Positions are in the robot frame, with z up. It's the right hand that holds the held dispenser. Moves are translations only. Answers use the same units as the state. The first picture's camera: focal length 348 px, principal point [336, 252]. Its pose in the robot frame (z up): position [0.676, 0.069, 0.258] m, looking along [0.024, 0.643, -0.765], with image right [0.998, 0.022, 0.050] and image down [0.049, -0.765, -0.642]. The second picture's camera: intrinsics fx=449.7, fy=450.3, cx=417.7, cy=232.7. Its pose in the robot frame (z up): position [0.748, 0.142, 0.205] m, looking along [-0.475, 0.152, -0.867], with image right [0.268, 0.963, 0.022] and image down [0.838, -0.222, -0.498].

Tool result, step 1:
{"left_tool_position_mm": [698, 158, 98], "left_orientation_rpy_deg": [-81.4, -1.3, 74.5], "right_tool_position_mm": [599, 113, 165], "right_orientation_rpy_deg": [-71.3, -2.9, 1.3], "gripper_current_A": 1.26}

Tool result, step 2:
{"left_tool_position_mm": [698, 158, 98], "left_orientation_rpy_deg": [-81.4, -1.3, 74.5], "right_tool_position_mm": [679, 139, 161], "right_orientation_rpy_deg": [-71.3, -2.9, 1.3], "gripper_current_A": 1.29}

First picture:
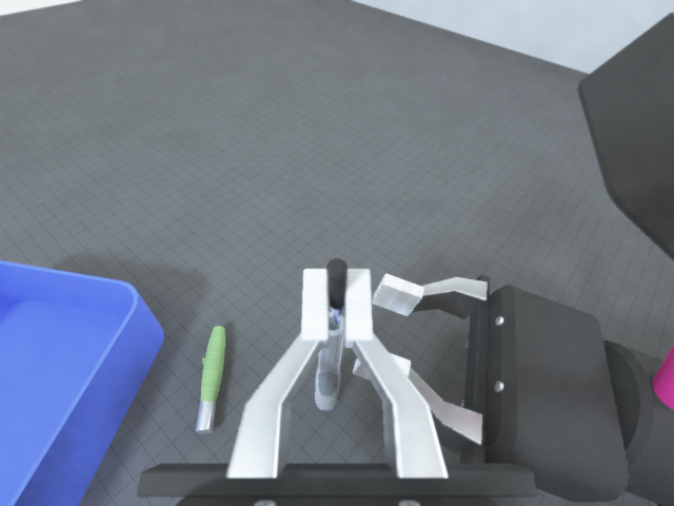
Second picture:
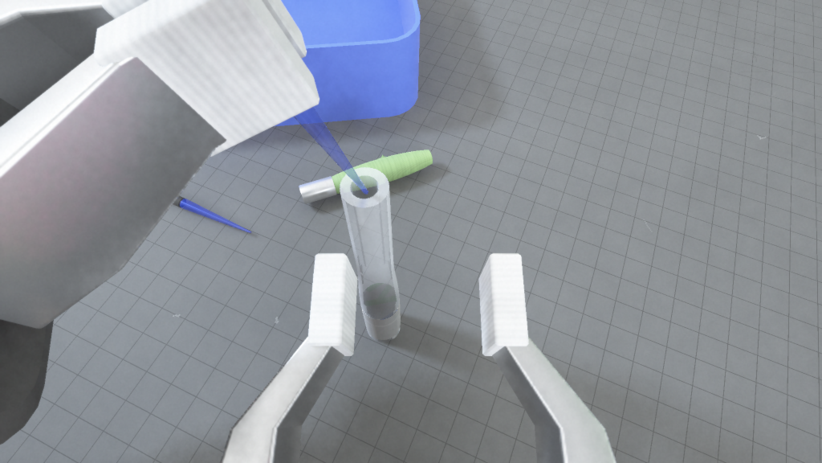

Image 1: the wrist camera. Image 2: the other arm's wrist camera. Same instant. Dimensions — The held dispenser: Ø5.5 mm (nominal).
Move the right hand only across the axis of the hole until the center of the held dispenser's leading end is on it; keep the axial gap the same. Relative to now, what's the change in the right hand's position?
[-2, 0, 0]
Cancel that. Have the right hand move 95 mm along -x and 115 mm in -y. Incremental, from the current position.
[-95, -115, 0]
